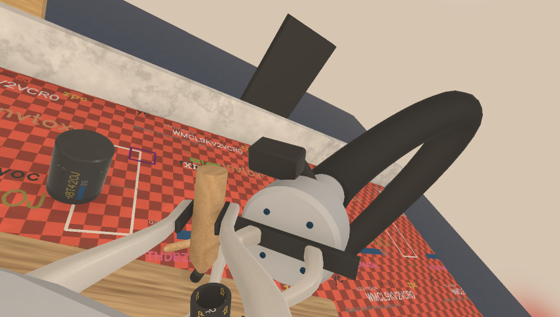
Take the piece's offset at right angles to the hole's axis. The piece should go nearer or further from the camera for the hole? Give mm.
Nearer, 5 mm.

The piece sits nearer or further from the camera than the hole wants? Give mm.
Further, 5 mm.

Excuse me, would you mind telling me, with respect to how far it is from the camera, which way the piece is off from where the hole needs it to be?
Too far from the camera

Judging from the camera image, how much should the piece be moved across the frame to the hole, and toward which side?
4 mm toward the right

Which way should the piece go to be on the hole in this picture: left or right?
right

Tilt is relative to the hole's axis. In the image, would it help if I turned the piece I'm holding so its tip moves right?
Yes
